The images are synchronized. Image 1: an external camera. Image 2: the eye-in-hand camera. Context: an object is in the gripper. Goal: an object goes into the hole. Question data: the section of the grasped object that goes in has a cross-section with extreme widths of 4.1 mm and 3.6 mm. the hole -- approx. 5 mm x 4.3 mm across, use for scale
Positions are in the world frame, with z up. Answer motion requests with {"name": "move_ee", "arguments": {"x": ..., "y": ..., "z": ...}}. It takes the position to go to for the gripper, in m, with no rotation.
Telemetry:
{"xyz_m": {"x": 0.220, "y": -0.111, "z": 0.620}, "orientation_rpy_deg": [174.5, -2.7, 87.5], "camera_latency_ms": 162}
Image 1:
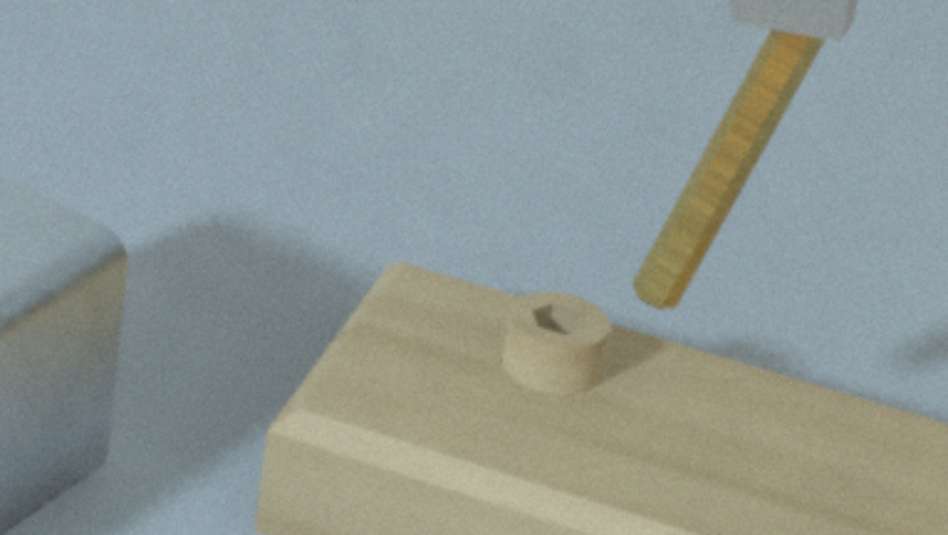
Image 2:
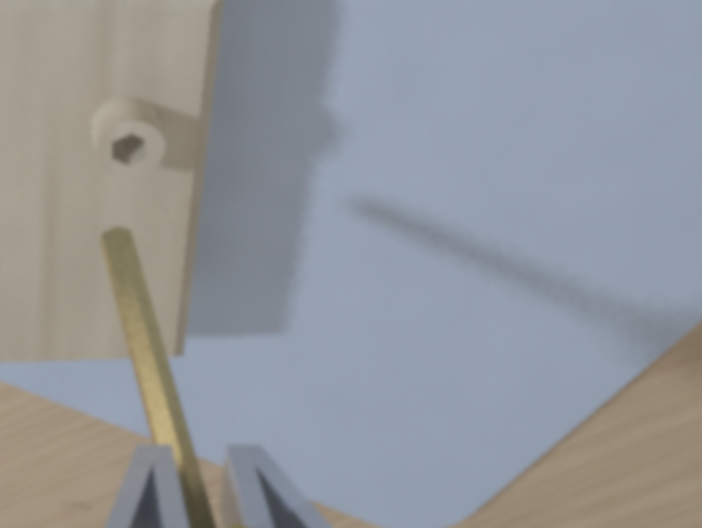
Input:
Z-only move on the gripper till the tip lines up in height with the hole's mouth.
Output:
{"name": "move_ee", "arguments": {"x": 0.220, "y": -0.111, "z": 0.614}}
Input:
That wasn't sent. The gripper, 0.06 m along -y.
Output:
{"name": "move_ee", "arguments": {"x": 0.220, "y": -0.171, "z": 0.620}}
